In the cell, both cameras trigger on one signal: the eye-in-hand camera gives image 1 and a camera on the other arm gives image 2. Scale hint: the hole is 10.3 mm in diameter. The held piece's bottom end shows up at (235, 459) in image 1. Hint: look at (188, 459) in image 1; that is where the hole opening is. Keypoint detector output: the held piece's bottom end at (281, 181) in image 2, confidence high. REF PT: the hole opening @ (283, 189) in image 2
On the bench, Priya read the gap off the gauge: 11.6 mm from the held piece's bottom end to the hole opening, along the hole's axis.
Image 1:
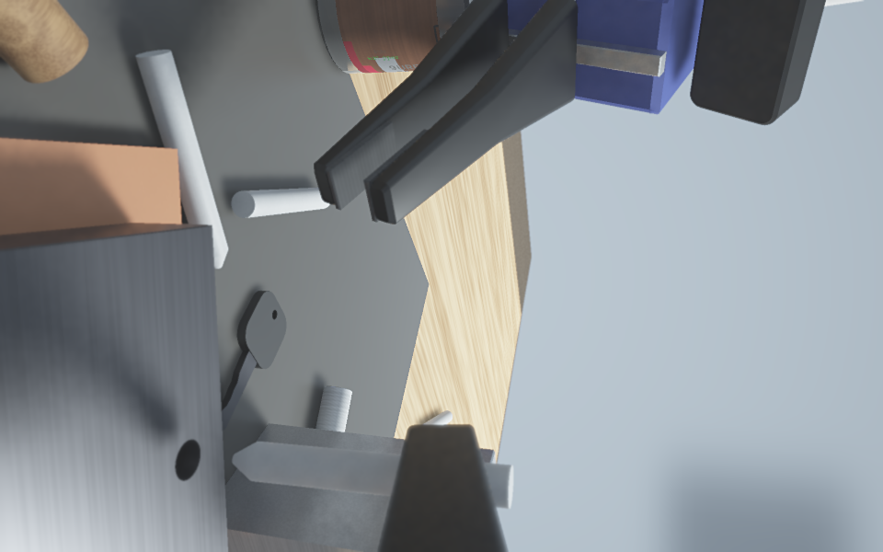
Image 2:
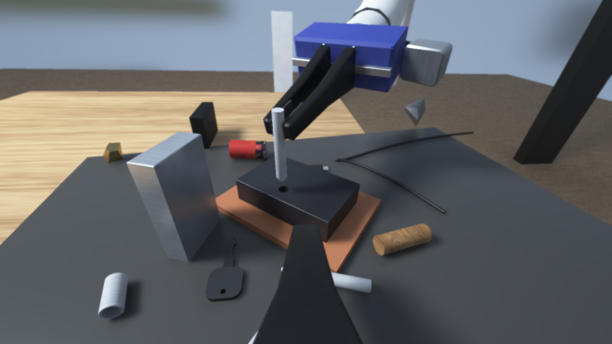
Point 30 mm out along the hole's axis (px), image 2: (282, 162)
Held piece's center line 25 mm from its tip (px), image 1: (327, 468)
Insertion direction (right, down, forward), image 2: [-0.03, 0.84, 0.54]
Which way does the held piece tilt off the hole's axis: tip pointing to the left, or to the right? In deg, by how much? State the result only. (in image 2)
1.2 deg right
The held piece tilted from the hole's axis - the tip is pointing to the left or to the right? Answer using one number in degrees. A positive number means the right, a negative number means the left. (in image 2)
+1.2
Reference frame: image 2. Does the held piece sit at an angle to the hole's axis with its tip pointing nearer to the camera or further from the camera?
Further
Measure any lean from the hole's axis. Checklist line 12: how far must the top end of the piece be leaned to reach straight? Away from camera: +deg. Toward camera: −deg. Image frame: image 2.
2.3°
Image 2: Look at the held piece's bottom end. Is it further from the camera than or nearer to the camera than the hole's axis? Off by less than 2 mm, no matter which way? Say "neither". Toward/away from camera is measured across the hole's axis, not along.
Nearer
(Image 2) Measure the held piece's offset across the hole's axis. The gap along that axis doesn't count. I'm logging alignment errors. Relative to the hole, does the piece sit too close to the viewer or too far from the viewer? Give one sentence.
It sits too close to the viewer.
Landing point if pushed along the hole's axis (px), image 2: (282, 190)
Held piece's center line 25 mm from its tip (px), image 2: (280, 158)
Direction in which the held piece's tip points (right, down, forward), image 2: [-0.01, 0.82, 0.58]
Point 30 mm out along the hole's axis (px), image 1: (295, 474)
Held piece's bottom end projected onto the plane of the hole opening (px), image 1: (195, 453)
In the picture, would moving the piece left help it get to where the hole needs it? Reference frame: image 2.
No
